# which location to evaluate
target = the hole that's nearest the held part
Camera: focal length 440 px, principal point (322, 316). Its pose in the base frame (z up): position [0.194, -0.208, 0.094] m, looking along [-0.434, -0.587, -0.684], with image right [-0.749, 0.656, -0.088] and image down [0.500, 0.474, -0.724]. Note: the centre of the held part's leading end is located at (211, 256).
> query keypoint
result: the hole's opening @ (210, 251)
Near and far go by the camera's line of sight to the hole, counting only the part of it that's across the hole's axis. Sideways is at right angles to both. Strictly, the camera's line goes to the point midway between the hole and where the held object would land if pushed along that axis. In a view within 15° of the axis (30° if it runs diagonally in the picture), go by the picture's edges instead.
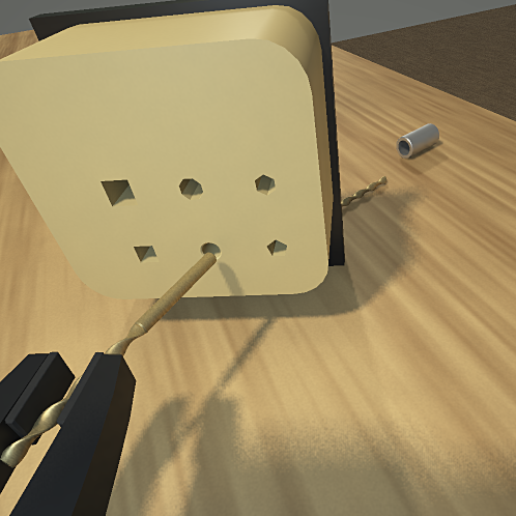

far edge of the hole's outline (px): (208, 258)
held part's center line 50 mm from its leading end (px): (53, 414)
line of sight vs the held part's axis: 53°
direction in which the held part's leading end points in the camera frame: [0.41, -0.65, 0.64]
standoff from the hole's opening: 2.5 mm
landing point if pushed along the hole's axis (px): (214, 251)
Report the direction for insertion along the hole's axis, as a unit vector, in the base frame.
[-0.70, -0.72, 0.00]
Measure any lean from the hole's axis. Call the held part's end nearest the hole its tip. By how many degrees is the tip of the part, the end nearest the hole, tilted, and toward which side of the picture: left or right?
18° to the right
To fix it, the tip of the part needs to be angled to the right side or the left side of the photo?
It needs to be angled to the left side.
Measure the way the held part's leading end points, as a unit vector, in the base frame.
[-0.91, -0.42, 0.00]
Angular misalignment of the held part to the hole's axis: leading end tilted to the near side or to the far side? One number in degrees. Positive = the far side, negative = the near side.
-12
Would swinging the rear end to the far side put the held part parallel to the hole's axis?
no
